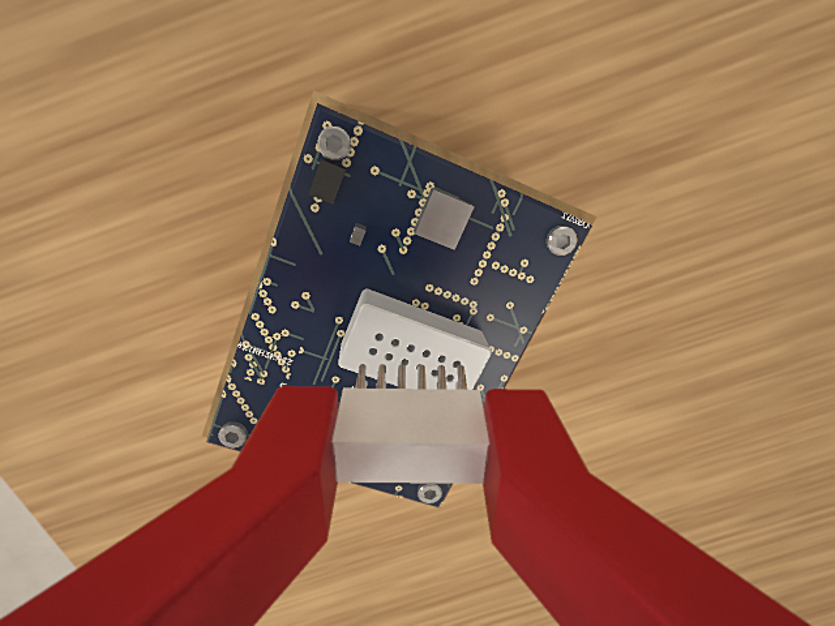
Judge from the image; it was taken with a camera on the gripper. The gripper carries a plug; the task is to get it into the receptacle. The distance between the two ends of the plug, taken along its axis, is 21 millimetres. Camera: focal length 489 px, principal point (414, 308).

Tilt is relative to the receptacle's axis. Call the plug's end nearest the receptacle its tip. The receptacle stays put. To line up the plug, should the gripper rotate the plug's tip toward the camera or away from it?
Rotate the tip 8° away from the camera.
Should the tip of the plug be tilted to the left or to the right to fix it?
The tip should be tilted to the left.
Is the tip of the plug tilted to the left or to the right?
The tip is tilted to the right.
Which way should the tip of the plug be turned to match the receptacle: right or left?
Left
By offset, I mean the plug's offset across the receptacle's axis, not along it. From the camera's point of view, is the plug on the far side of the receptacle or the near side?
The near side
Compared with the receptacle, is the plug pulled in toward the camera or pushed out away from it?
Pulled in
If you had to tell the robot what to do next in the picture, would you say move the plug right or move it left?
I'd say move it right.
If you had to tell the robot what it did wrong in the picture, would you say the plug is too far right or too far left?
I'd say it's too far left.
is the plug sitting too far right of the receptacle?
no
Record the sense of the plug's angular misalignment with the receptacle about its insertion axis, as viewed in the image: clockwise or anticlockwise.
anticlockwise
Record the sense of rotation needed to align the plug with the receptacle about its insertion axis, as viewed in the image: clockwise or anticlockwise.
clockwise
